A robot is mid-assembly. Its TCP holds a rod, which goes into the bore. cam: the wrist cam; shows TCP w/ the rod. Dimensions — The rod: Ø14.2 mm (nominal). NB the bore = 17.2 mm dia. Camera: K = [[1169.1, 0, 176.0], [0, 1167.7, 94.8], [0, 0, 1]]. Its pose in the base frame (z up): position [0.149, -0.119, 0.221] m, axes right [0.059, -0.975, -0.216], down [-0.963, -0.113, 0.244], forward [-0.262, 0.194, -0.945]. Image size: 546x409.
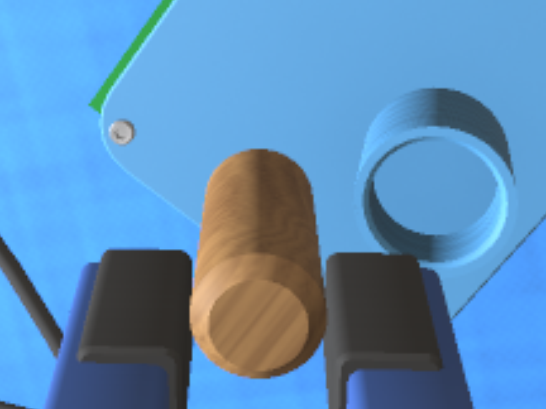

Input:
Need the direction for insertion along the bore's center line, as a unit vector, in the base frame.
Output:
[0.00, 0.00, -1.00]
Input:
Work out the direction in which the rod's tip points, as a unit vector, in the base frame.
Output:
[0.01, 0.15, -0.99]
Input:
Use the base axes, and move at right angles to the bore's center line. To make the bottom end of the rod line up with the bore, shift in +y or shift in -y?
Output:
-y
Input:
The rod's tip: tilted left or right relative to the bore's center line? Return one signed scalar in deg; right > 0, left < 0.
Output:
-8
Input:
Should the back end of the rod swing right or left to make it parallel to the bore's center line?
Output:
left
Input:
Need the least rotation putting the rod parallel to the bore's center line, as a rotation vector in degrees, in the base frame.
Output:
[-8, 0, 0]
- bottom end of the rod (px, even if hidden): (259, 194)
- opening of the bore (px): (434, 203)
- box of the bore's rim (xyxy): [368, 141, 501, 264]
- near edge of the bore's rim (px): (450, 143)
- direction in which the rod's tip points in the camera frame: [0.07, -0.26, 0.96]
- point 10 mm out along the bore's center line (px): (433, 230)
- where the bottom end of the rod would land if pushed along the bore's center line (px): (263, 185)
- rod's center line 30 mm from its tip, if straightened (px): (217, 284)
